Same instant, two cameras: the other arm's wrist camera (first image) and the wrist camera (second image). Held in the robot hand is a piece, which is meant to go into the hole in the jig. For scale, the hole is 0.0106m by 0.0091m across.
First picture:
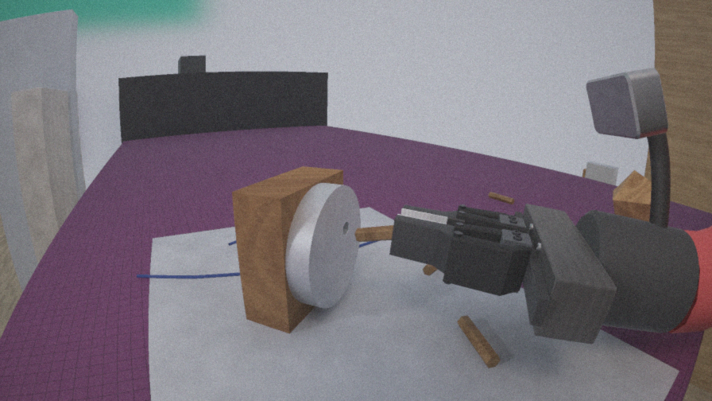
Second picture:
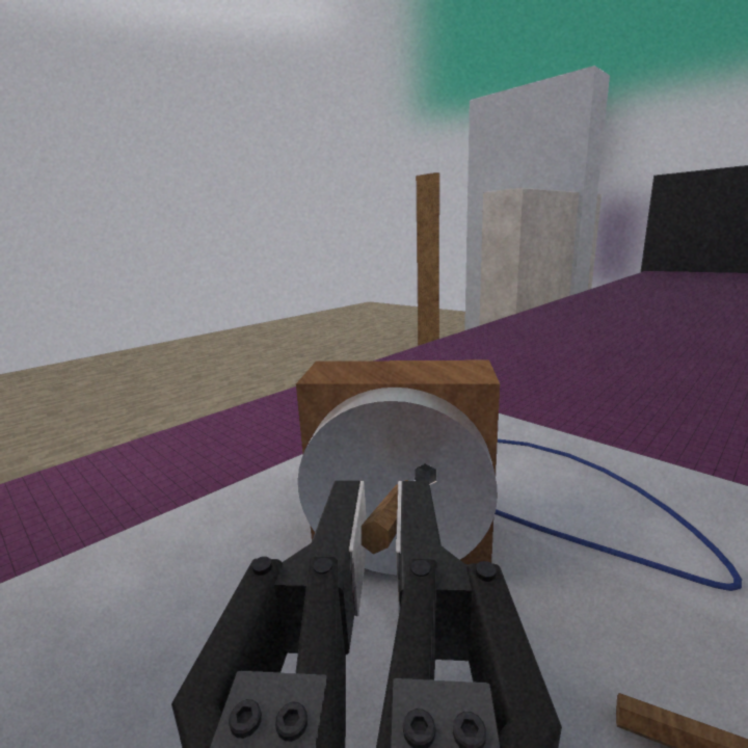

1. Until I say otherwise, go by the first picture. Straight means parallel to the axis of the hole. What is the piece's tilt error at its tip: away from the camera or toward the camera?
The tip is off by 15° away from the camera.
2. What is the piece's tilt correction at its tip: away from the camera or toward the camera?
The tip needs 15° toward the camera.
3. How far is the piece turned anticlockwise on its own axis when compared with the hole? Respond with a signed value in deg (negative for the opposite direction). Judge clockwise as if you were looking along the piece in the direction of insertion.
0
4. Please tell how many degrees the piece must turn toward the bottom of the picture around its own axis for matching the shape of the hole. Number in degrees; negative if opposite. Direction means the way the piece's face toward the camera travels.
0
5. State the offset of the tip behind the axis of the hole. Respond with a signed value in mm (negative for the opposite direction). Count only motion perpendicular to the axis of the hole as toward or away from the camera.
-6.5
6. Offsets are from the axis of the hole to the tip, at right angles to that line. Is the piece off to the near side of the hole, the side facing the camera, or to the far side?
near
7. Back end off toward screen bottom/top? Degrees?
Toward screen top, 11°
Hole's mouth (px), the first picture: [346, 228]
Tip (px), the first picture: [358, 235]
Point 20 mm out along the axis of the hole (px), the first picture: [372, 232]
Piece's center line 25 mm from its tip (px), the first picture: [391, 232]
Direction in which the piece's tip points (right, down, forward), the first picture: [-0.84, 0.11, 0.54]
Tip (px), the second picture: [406, 492]
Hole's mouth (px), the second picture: [425, 475]
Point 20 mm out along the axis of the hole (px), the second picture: [424, 503]
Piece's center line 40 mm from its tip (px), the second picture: [379, 529]
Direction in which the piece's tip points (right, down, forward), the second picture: [0.29, -0.02, 0.96]
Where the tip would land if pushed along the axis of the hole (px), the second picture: [408, 475]
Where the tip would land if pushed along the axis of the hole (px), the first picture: [342, 232]
